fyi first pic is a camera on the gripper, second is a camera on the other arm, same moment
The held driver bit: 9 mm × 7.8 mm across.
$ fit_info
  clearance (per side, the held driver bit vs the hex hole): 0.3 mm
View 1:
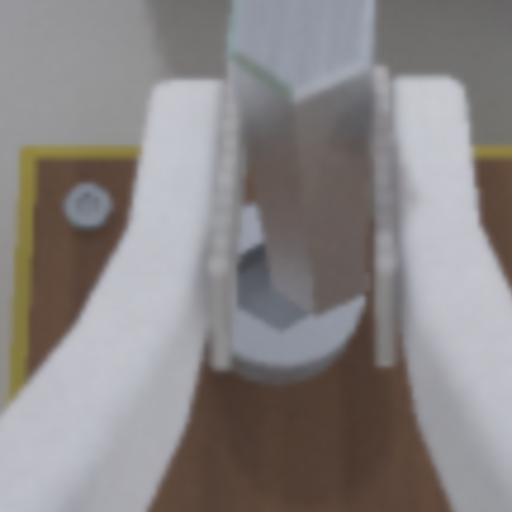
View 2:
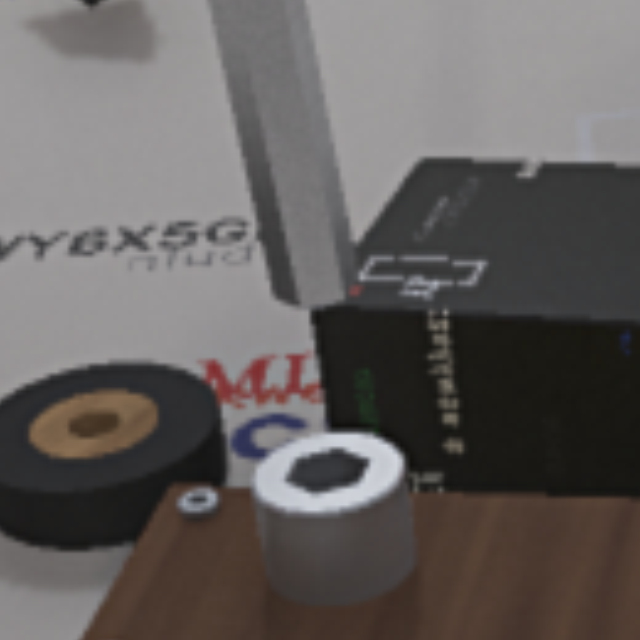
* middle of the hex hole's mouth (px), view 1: (281, 281)
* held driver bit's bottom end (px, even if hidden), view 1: (321, 266)
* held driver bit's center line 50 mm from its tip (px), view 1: (310, 132)
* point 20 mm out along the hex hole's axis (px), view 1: (286, 243)
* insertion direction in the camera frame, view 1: [-0.08, 0.37, 0.93]
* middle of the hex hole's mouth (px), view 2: (327, 471)
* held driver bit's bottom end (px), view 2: (318, 292)
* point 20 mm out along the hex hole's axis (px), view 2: (301, 306)
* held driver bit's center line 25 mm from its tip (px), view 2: (269, 61)
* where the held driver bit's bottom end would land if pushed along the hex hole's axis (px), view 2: (347, 484)
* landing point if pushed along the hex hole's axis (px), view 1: (311, 308)
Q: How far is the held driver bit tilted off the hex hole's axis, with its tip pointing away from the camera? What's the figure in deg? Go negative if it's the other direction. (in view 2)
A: -1
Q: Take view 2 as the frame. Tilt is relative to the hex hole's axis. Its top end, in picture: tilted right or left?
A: left
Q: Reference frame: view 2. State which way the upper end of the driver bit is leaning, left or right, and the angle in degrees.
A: Left, 3 degrees
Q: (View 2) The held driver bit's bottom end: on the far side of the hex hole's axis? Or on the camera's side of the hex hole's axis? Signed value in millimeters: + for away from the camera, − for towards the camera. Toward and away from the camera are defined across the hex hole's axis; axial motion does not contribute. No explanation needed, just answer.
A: -3.4
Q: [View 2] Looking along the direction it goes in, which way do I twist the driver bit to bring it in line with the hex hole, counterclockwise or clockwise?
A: Twist it 5° counterclockwise.
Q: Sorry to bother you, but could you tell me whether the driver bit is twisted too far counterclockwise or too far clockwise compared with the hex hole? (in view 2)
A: Clockwise
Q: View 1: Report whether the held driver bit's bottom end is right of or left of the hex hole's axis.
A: right
